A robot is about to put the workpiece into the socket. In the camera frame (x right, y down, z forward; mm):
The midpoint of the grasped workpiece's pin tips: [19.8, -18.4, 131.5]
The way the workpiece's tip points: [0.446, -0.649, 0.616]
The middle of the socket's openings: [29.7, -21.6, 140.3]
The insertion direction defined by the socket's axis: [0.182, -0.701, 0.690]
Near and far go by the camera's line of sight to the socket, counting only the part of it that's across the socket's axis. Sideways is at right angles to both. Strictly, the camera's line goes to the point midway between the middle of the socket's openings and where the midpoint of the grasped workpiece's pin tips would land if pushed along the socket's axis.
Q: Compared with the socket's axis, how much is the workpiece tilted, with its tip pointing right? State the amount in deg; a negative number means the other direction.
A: +16
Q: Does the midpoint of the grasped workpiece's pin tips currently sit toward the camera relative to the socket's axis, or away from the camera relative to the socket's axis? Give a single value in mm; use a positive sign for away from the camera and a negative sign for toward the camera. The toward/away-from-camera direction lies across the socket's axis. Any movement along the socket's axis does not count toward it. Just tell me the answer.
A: -4.4
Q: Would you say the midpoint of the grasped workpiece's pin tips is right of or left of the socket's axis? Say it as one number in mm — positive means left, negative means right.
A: +8.0
